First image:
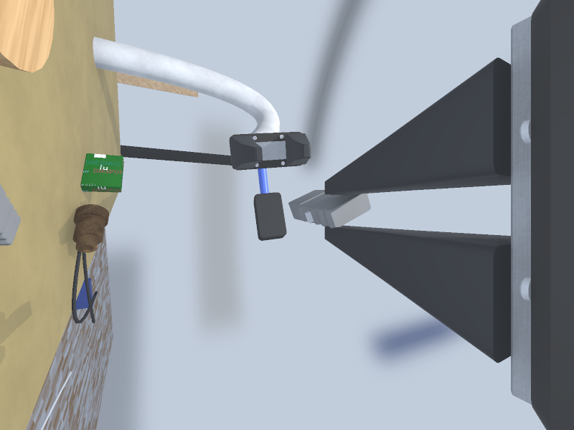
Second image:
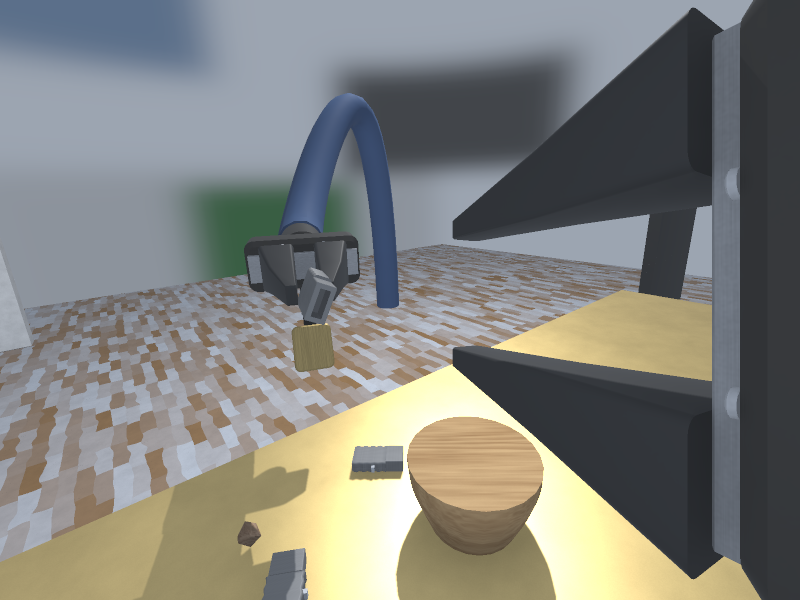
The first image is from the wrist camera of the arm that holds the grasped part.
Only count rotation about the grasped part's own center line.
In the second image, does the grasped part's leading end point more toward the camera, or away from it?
Toward
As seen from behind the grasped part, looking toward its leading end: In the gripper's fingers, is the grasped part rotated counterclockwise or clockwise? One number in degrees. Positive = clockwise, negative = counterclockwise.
-24
